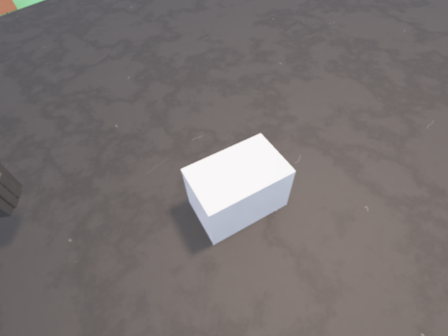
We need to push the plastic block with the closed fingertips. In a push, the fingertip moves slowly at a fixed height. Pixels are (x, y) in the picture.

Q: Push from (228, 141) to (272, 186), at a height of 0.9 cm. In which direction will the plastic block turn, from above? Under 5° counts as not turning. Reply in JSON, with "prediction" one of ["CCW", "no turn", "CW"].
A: {"prediction": "CW"}
